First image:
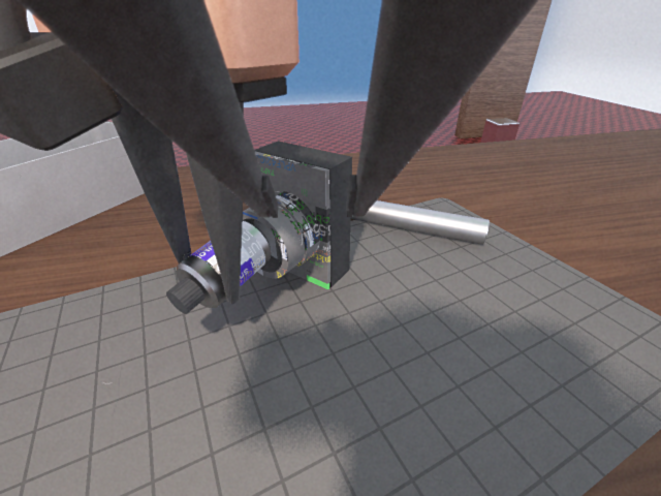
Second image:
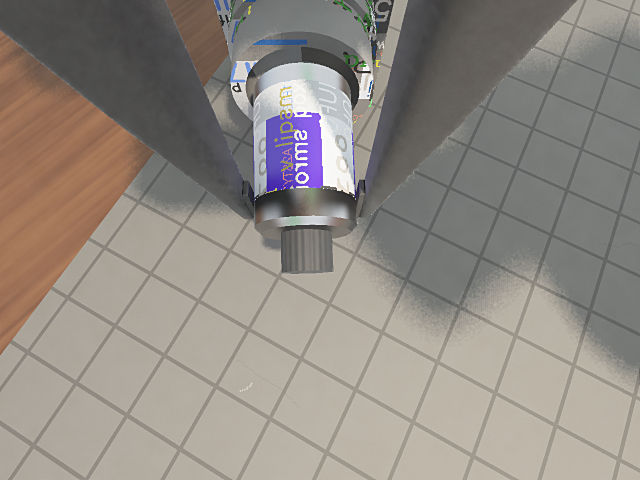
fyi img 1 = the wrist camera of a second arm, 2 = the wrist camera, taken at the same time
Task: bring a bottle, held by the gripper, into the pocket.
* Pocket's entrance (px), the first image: (259, 246)
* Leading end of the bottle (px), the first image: (253, 240)
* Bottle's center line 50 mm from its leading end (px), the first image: (192, 290)
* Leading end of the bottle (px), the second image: (302, 91)
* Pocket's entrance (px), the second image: (303, 96)
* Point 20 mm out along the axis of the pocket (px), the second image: (303, 145)
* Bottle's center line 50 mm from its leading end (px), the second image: (306, 238)
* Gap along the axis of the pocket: 4.0 mm
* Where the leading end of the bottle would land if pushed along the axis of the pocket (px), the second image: (302, 81)
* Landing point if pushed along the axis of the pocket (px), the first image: (258, 237)

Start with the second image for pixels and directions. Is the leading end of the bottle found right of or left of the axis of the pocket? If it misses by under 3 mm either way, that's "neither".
neither

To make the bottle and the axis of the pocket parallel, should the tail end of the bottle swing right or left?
Left

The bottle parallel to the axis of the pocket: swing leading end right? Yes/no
Yes

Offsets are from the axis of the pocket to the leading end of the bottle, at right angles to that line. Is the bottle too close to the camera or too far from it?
Too close

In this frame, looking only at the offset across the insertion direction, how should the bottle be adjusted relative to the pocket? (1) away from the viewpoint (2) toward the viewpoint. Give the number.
1

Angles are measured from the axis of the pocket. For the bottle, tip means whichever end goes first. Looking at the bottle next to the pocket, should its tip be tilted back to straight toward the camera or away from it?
Its tip should be tilted back away from the camera.
